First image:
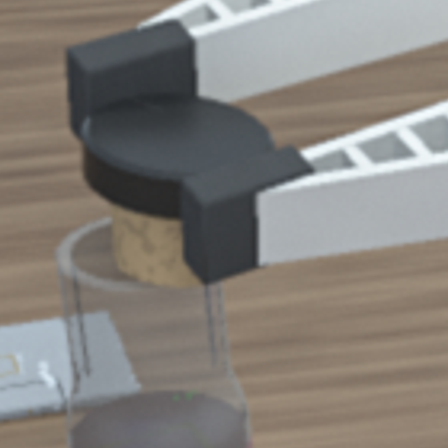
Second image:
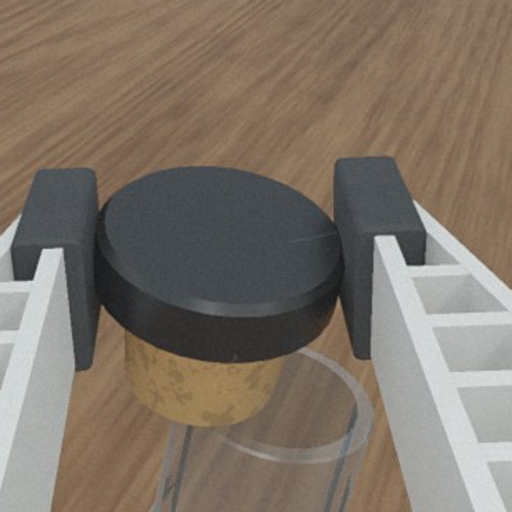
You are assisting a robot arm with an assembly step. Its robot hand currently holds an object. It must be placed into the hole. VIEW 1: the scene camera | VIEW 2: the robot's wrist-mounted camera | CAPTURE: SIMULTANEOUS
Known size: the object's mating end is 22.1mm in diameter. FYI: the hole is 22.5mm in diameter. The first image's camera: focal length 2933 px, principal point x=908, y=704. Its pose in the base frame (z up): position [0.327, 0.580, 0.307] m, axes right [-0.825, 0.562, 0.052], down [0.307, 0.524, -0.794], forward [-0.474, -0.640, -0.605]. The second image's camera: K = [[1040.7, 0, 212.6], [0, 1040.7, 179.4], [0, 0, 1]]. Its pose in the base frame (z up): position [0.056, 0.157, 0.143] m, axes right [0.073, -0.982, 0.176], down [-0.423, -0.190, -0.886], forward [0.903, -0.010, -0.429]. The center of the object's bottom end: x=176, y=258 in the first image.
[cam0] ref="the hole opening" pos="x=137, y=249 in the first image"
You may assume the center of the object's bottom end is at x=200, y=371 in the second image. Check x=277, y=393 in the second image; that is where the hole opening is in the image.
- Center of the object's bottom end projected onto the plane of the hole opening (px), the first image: x=177, y=274

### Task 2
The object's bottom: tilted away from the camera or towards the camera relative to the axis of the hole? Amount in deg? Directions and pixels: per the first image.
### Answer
0.0 degrees
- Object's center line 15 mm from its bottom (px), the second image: x=214, y=282
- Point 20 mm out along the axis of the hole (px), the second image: x=309, y=269
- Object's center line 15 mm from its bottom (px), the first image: x=178, y=178
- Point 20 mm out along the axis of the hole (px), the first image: x=124, y=144
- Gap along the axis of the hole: 3.1 mm

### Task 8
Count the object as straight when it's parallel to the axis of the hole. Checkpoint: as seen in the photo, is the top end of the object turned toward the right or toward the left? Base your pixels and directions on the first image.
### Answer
right

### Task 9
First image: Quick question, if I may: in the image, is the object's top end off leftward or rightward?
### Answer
It is off 6.8° rightward.

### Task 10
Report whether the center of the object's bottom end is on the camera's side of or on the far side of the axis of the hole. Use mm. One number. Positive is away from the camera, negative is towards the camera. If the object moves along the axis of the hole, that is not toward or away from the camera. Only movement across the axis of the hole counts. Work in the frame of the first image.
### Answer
-9.6

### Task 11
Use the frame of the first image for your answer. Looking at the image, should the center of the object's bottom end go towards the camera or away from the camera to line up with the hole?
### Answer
Away
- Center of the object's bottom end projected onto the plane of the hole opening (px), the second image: x=196, y=389

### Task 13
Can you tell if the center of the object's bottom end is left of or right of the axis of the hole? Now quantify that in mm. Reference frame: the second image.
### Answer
10.9 mm left

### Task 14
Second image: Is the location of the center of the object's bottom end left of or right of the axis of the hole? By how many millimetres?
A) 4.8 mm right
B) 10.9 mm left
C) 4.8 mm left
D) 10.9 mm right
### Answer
B

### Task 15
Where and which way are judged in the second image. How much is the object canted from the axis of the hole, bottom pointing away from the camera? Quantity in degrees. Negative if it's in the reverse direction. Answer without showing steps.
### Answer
6.6

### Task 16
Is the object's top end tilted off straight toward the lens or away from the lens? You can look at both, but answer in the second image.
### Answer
Toward the lens, 6.6 degrees.
